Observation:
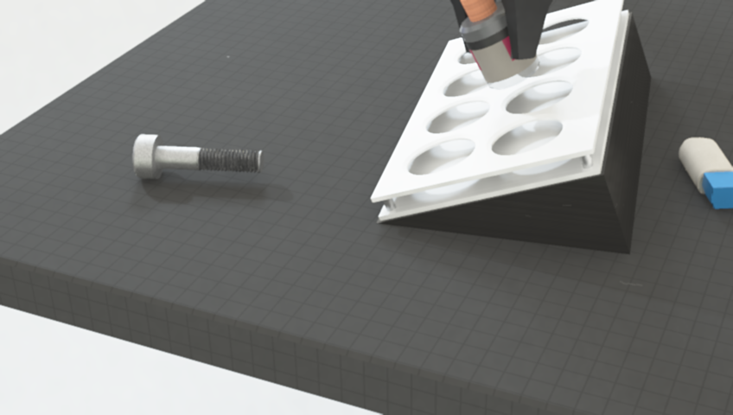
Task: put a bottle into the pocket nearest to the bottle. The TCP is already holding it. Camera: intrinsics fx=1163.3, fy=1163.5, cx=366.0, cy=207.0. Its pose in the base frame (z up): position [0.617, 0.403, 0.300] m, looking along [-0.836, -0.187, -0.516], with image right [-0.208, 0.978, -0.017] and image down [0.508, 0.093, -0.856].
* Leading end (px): (515, 76)
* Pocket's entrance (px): (538, 94)
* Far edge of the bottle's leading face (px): (513, 69)
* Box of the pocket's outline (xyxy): [504, 78, 572, 112]
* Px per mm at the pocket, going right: 2.0
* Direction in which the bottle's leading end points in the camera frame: [0.48, 0.81, 0.35]
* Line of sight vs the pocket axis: 68°
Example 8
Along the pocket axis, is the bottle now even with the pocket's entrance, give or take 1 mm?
No
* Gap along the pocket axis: 13.5 mm
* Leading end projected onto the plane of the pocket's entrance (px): (523, 99)
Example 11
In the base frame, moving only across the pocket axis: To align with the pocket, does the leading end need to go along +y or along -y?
+y
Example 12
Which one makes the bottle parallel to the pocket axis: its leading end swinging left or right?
Left
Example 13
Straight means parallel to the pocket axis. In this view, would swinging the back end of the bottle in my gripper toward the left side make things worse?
Yes
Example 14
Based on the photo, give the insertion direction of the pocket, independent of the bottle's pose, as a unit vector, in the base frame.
[0.02, 0.36, -0.93]
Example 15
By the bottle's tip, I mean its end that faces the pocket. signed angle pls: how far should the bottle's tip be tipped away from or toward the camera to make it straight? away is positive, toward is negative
+2°
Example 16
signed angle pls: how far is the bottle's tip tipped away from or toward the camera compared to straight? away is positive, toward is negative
-2°
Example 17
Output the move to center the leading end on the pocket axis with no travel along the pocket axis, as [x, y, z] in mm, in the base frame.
[-1.5, 7.0, 2.6]
